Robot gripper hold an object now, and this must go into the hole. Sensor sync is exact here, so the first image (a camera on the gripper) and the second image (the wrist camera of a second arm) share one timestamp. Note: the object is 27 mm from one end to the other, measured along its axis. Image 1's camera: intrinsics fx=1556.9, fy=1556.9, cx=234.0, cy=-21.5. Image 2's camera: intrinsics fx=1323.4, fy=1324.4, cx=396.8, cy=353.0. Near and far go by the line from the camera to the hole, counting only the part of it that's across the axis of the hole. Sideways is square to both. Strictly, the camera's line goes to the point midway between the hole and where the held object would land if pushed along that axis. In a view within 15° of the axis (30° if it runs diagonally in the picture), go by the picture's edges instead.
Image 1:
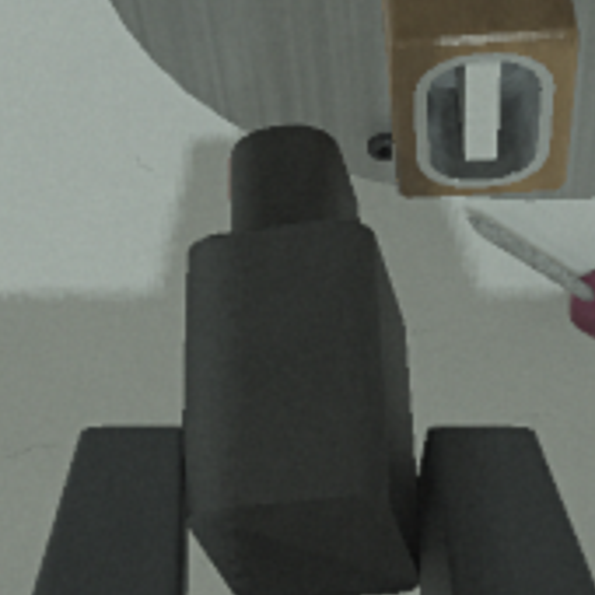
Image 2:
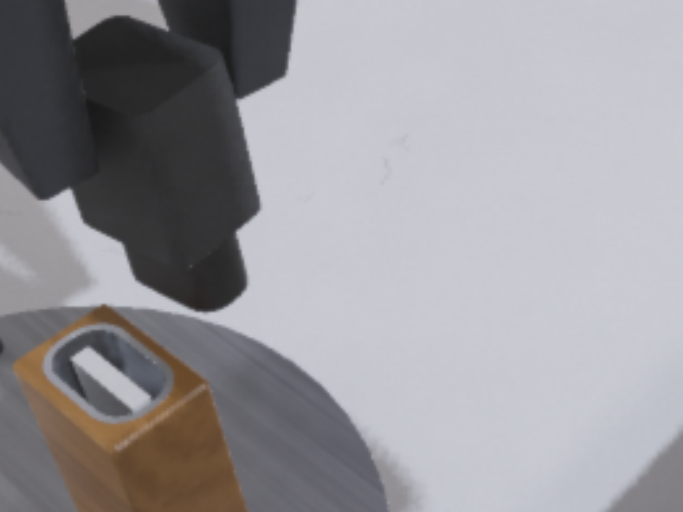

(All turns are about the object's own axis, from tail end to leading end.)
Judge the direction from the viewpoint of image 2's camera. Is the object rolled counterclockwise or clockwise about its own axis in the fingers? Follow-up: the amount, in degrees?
14° counterclockwise
